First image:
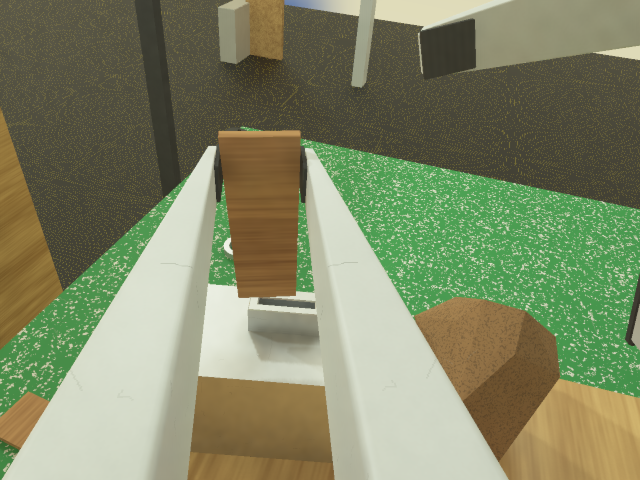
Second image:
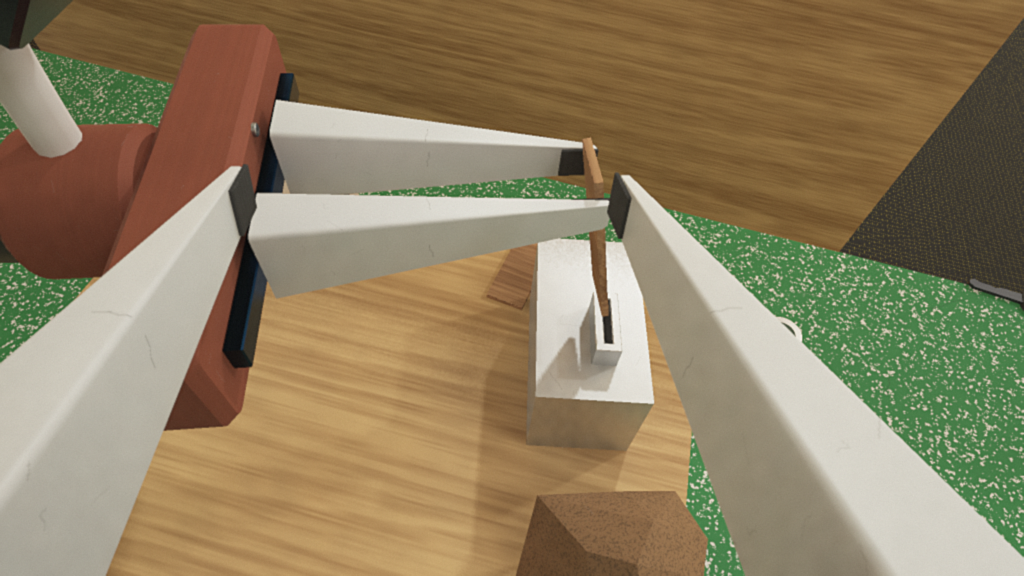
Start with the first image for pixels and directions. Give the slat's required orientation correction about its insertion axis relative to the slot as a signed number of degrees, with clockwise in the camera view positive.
8°
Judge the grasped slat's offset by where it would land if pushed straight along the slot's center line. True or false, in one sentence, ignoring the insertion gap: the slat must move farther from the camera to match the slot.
True, it must move farther from the camera.
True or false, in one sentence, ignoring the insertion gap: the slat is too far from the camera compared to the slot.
False, it is not too far from the camera.
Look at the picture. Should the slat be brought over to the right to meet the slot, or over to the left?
right
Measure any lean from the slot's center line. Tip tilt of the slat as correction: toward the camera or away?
As correction, the tip should be tilted 12° toward the camera.
